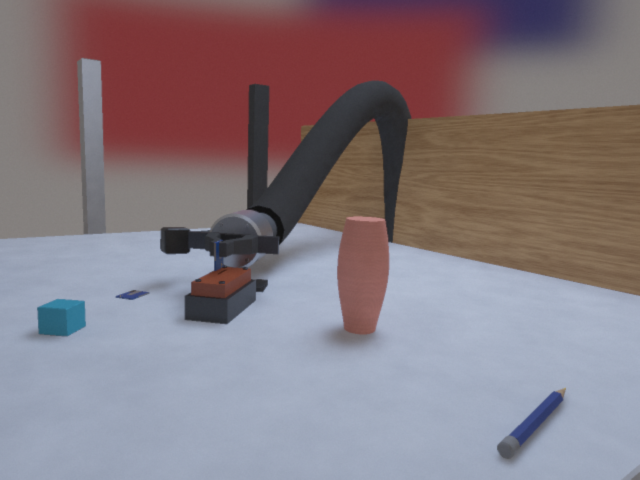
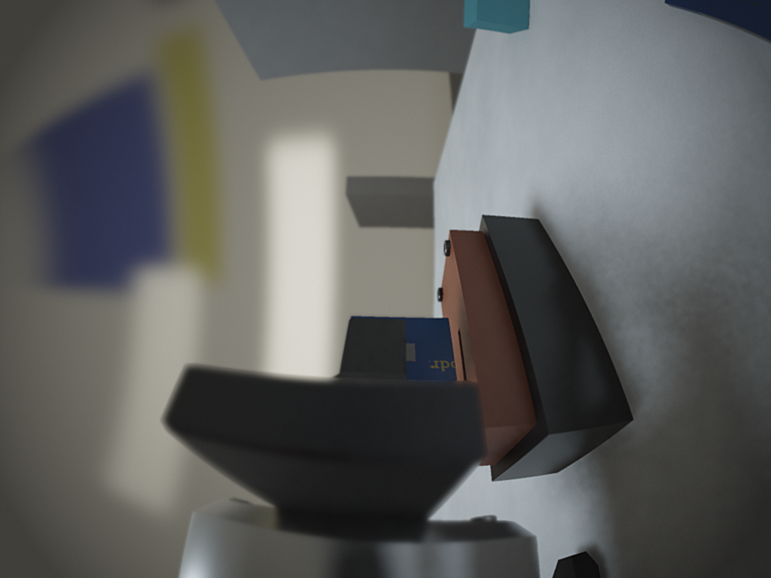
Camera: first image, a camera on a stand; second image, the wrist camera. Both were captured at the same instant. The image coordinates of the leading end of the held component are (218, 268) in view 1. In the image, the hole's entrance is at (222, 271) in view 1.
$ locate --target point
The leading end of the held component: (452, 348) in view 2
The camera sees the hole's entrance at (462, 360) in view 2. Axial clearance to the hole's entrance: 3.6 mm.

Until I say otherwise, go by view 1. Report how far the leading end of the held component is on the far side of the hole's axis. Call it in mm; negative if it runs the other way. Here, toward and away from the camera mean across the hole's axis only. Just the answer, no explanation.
-1

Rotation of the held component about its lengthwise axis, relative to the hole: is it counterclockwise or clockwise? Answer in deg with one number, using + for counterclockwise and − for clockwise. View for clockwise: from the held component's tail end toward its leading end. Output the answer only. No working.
2

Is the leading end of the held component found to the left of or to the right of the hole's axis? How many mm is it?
left, 4 mm

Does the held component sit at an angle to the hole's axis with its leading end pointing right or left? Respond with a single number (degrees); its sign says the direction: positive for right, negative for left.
0
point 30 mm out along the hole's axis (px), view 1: (222, 246)
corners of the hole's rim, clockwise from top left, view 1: (216, 274), (225, 269), (227, 269), (219, 274)
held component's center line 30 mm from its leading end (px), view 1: (218, 243)
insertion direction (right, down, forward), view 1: [-0.04, 0.99, 0.16]
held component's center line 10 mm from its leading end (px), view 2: (419, 348)
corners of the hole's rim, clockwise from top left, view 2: (459, 326), (468, 393), (466, 398), (457, 332)
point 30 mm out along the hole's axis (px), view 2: (365, 358)
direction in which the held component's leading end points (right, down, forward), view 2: [1.00, 0.02, -0.02]
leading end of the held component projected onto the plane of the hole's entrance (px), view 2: (464, 348)
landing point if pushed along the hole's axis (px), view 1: (218, 272)

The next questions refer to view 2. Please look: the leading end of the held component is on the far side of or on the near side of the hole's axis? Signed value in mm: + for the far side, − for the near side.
-2
